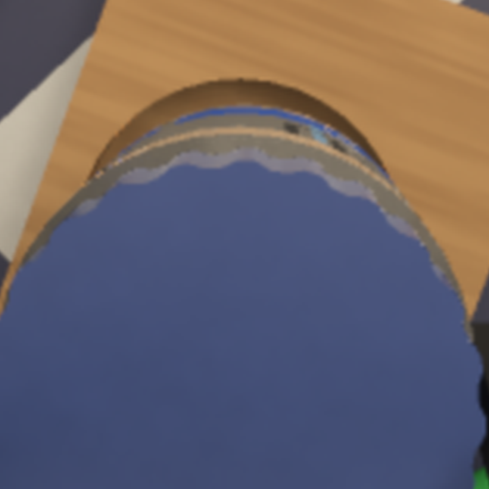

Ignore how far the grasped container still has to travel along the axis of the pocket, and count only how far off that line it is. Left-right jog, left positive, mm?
1.3 mm
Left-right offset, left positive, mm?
-1.3 mm
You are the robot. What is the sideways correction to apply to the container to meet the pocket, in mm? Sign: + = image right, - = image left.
-1.3 mm
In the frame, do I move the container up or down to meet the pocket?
up
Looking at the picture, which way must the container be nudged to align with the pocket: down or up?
Up
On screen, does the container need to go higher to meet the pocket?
Yes
